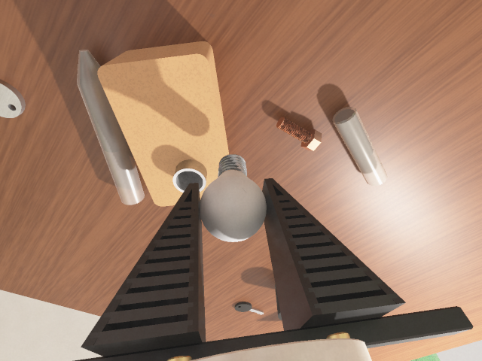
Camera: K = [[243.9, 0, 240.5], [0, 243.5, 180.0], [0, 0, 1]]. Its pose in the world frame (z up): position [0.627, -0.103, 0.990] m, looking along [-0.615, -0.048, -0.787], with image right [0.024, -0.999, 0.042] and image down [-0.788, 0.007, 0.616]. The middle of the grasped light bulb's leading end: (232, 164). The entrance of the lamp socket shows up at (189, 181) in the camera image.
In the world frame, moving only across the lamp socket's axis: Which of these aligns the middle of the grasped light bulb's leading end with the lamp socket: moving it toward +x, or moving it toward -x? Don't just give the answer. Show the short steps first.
Move to the right ≈ -21.4 mm, along [-0.13, -0.99, 0.00]
Move further from the camera ≈ 17.7 mm, along [-0.99, 0.13, 0.00]
x: -21.4 × -0.13 + 17.7 × -0.99 = -14.7 mm
=> -x
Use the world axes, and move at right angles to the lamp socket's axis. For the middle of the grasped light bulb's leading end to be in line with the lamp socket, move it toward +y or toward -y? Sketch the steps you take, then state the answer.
Move to the right ≈ -21.4 mm, along [-0.13, -0.99, 0.00]
Move further from the camera ≈ 17.7 mm, along [-0.99, 0.13, 0.00]
y: -21.4 × -0.99 + 17.7 × 0.13 = 23.5 mm
=> +y
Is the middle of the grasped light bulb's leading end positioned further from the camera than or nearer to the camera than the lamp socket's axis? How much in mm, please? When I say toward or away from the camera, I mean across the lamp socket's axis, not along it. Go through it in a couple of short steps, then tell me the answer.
Leading end at (232, 164), lamp socket at (189, 181)
Gap along the axis ≈ 5.0 mm
Pushed straight in, it lands at (232, 159)
Its miss has a component of 26.6 px nearer to the camera
Scale that way ≈ 1.51 px/mm
Offset = 26.6 / 1.51 = 17.6 mm
=> Nearer, 17.6 mm
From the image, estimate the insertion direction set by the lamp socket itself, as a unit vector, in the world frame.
[0.00, 0.00, -1.00]
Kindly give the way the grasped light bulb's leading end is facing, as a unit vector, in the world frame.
[0.01, 0.00, -1.00]
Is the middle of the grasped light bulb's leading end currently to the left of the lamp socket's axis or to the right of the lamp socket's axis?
Right
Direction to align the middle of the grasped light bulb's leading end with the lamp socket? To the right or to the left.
Left
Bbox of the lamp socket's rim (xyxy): [175, 170, 203, 192]
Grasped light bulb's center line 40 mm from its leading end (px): (233, 225)
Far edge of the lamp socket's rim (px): (189, 192)
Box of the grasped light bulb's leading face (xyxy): [219, 153, 245, 175]
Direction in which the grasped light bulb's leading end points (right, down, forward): [-0.04, -0.62, 0.78]
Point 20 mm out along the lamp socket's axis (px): (184, 207)
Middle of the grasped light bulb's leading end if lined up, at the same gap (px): (188, 187)
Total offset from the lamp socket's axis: 27.8 mm
